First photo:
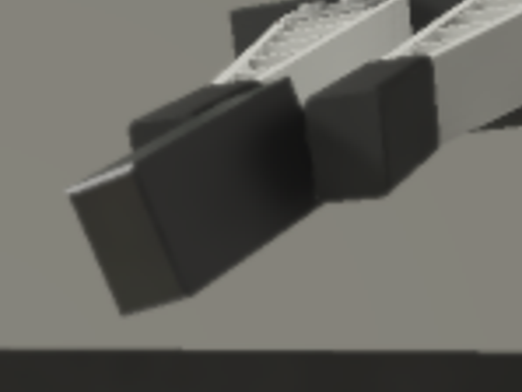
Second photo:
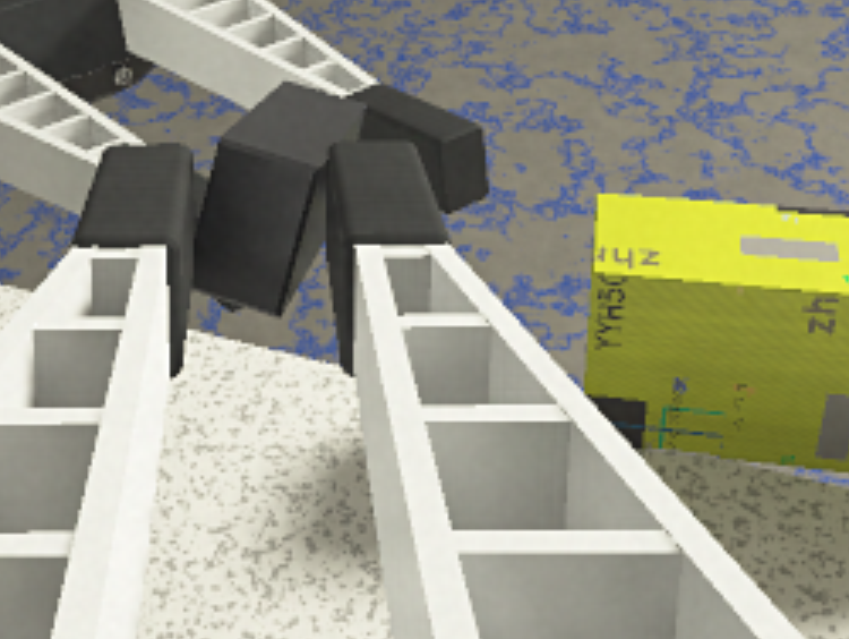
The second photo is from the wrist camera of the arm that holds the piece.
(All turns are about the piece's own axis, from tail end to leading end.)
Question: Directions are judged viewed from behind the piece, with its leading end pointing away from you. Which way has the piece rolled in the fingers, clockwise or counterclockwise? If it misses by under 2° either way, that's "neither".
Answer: Clockwise
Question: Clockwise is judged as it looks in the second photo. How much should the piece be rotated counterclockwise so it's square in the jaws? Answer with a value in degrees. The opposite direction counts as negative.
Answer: 14.9
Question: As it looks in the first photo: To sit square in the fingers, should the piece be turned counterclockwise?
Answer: No
